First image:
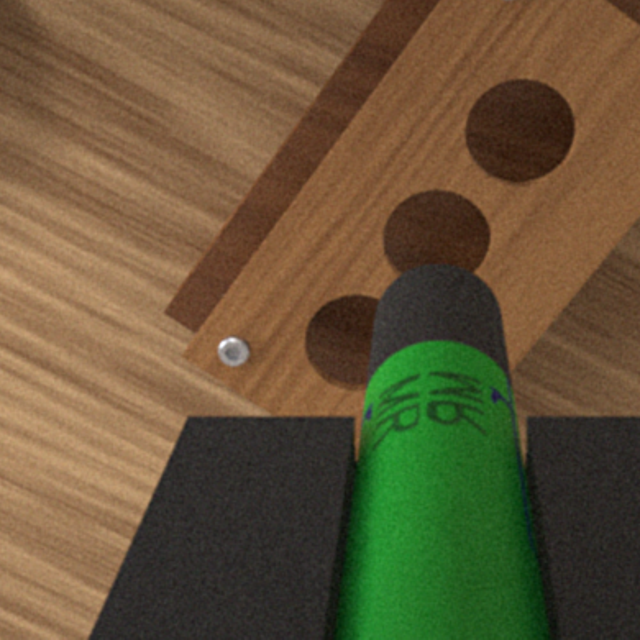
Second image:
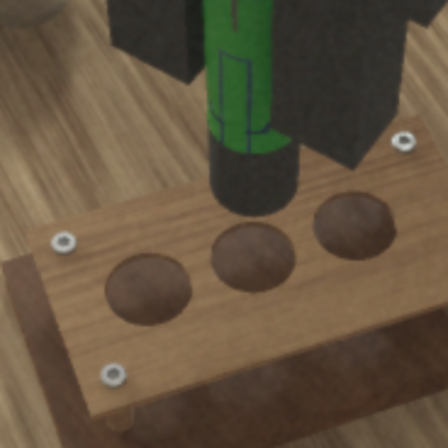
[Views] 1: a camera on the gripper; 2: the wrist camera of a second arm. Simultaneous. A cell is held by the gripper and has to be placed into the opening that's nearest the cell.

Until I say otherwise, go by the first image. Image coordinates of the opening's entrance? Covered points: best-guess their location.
(436, 241)
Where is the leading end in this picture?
(438, 321)
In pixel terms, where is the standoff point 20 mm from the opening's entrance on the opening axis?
(437, 313)
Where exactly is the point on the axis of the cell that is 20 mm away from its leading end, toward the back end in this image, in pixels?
(439, 431)
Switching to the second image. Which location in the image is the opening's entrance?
(253, 256)
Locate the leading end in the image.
(254, 182)
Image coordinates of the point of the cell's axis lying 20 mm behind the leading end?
(254, 102)
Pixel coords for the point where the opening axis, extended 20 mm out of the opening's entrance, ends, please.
(253, 187)
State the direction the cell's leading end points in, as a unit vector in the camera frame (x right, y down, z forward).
[-0.03, 0.53, 0.85]
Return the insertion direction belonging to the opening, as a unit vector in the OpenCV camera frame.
[-0.03, 0.53, 0.85]
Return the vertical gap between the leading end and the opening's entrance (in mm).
21.6 mm
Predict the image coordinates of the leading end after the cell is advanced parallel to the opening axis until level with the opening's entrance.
(254, 257)
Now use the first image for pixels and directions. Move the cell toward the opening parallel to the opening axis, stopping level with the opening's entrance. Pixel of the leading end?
(438, 241)
